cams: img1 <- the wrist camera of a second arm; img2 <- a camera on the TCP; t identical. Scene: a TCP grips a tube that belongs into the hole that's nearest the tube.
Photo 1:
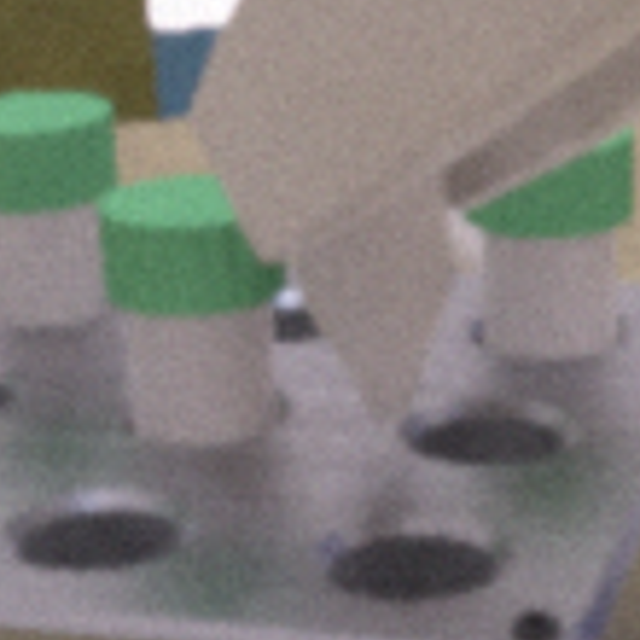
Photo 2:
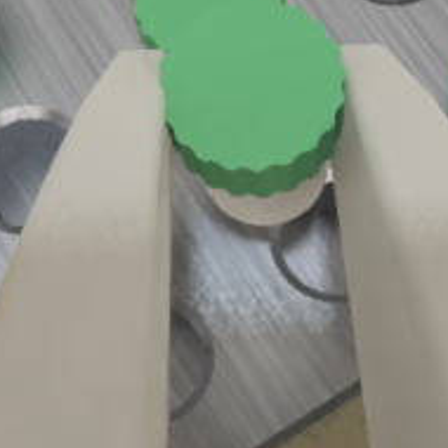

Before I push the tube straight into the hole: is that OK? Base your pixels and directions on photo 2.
No. Swing the tube's top 3.0° to the right and 2.5° toward the bottom of the picture, pivoting on its tip. Shift the tube 10 mm to the right and 5 mm toward the bottom of the picture. Then slide it straight in.
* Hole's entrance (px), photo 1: (488, 430)
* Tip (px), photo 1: (390, 414)
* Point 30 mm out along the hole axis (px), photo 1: (483, 176)
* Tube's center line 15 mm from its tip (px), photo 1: (377, 289)
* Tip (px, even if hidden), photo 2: (270, 196)
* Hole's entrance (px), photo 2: (338, 234)
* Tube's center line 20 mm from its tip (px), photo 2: (263, 154)
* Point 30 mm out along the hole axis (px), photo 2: (352, 185)
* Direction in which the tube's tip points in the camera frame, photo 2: [0.09, 0.50, 0.86]
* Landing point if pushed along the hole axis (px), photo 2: (270, 202)
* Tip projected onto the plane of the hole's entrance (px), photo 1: (391, 443)
